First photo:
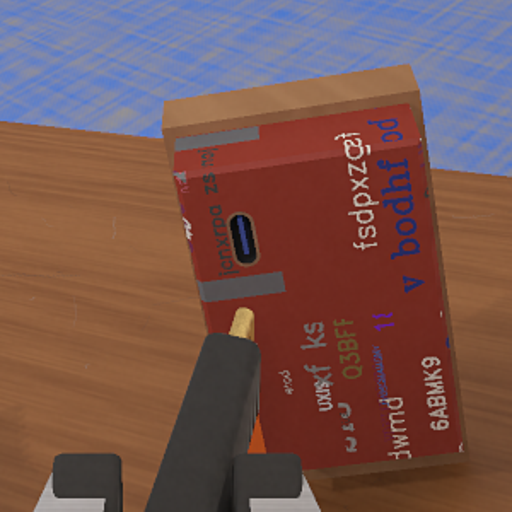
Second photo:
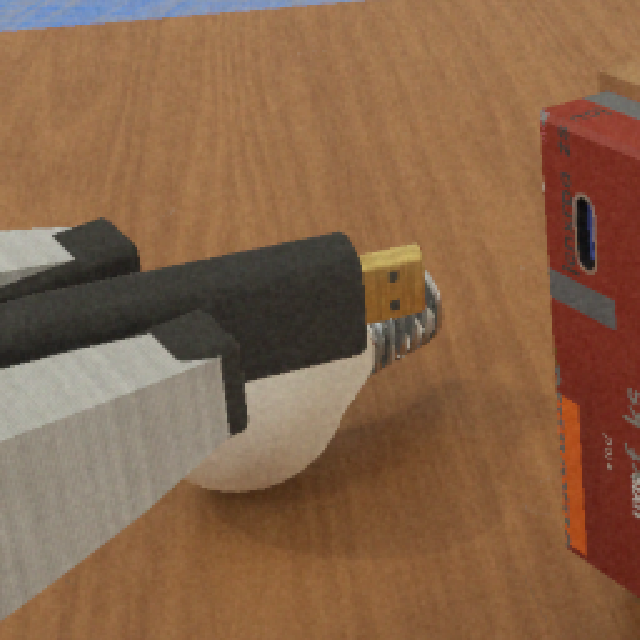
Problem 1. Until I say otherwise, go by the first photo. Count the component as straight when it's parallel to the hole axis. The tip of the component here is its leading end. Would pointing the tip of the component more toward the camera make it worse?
Yes

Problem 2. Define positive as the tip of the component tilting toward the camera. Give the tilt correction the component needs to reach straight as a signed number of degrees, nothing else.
-2

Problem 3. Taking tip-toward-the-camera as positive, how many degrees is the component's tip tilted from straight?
2 degrees

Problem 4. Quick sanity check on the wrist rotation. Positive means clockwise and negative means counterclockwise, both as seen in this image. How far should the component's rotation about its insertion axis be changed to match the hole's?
-11°

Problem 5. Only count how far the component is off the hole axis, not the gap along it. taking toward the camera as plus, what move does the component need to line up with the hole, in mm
-1.6 mm

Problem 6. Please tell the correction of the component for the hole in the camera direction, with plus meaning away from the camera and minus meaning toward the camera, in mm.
+1.6 mm

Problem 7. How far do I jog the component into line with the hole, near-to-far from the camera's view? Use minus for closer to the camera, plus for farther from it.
+1.6 mm

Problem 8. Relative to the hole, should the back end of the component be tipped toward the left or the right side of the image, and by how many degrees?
Toward the right side, 14 degrees
